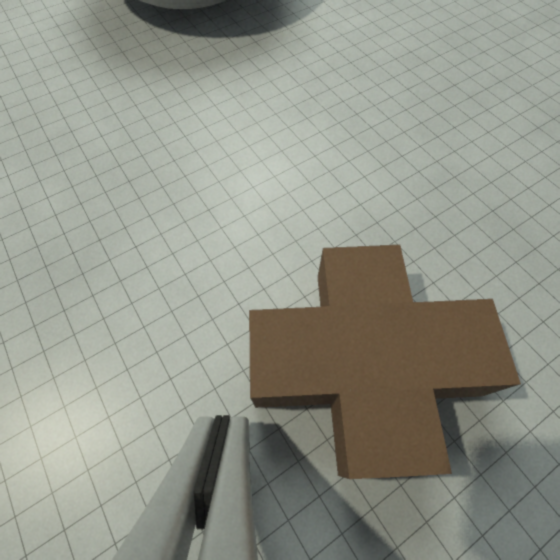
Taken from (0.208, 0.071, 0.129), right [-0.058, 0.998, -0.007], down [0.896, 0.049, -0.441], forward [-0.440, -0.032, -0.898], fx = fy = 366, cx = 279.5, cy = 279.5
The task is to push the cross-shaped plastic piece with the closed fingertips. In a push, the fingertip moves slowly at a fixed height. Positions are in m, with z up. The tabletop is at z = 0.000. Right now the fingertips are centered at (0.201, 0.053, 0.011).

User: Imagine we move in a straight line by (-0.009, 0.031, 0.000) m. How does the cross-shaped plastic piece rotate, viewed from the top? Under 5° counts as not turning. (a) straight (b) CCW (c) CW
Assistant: a
